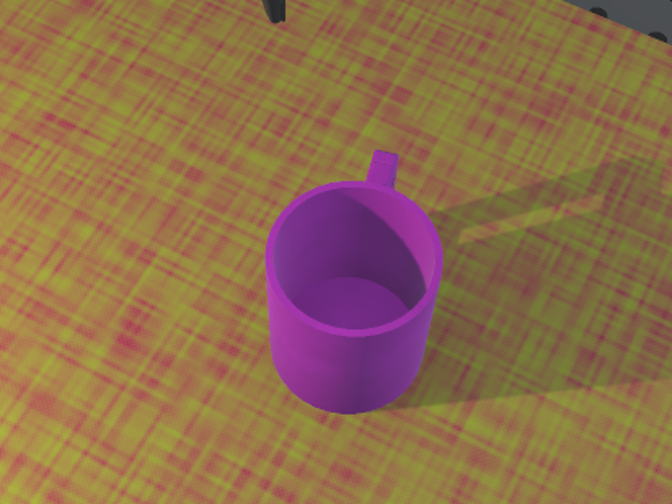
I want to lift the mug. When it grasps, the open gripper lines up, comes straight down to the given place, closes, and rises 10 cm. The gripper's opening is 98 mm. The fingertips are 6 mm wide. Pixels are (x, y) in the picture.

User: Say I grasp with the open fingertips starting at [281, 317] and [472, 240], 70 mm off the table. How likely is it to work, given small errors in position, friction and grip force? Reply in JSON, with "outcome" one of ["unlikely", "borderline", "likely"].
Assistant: {"outcome": "borderline"}
